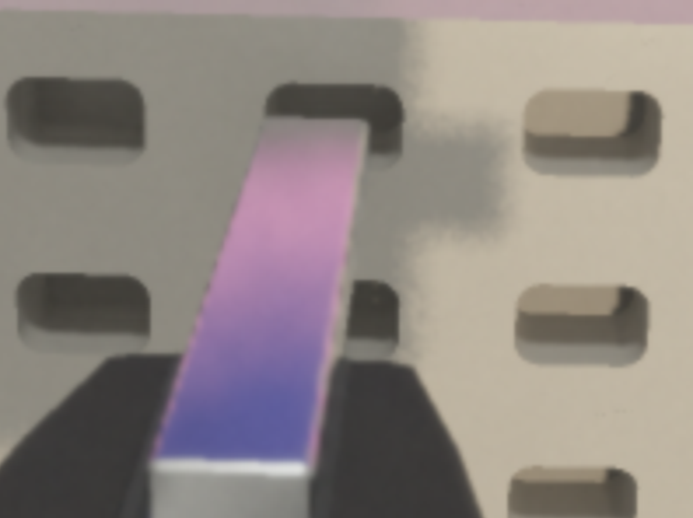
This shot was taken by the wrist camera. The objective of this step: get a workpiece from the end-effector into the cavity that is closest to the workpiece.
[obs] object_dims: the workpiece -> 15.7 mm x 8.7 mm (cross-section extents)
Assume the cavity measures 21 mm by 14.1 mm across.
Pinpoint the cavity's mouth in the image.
x=334, y=127

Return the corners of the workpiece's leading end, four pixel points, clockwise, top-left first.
x=265, y=119, x=365, y=122, x=365, y=169, x=265, y=167

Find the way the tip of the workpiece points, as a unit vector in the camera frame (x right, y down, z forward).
[0.02, -0.29, 0.96]

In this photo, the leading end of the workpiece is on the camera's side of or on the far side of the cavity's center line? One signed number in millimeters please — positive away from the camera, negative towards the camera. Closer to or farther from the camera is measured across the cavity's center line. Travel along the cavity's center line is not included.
-1.6

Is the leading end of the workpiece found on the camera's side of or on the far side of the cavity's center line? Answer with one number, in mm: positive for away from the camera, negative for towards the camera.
-1.6

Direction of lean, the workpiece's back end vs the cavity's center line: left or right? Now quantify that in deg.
left, 1 deg

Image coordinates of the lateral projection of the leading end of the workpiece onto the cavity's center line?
x=328, y=157

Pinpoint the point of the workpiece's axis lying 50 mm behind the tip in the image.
x=273, y=323

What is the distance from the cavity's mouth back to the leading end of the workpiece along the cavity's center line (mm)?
12.1 mm

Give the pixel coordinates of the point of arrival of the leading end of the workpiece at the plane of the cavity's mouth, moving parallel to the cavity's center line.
x=321, y=115

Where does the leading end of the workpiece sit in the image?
x=315, y=144

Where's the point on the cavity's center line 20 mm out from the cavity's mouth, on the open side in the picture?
x=324, y=179

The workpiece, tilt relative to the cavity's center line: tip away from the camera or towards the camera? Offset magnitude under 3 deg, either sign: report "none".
none

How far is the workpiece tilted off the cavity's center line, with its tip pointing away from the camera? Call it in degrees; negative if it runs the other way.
-2
